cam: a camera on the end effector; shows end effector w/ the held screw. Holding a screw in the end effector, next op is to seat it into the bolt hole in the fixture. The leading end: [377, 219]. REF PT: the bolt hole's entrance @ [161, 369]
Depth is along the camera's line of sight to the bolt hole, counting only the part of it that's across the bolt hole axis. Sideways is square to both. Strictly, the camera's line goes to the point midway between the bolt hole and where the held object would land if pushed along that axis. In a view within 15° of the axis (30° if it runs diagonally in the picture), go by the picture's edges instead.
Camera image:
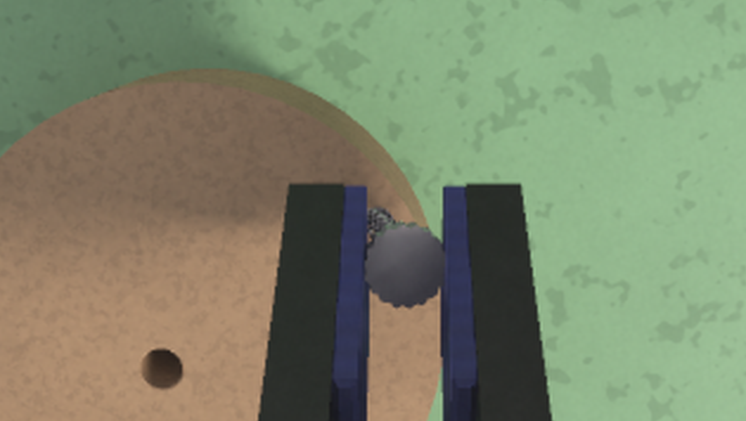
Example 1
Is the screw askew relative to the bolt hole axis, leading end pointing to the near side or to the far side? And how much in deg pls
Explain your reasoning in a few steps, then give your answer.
Leading end at [377, 219]
20 mm back along its center line: [399, 256]
If it were straight, that would be at [372, 264]
The difference has a component of 17.6 px to the near side
At about 11.13 px/mm, that's 17.6 / 11.13 = 1.6 mm
Its tail end leans asin(1.6 / 20) = 5° that way, so its leading end points to the far side
=> far side, 5°
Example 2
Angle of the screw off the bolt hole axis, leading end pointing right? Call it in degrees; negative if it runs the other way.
-6
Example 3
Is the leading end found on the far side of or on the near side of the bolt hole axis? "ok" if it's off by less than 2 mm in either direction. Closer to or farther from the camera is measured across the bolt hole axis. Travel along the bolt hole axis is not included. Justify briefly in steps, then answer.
Leading end at [377, 219], bolt hole at [161, 369]
Gap along the axis ≈ 1.3 mm
Pushed straight in, it lands at [377, 217]
Its miss has a component of 223.2 px to the near side
Scale that way ≈ 9.09 px/mm
Offset = 223.2 / 9.09 = 24.6 mm
=> near side
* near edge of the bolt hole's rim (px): [168, 350]
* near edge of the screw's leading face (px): [382, 207]
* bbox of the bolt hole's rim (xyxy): [140, 349, 182, 389]
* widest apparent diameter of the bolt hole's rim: 42 px
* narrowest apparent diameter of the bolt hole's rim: 39 px
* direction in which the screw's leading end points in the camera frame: [-0.12, -0.20, 0.97]
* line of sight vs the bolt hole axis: 21°
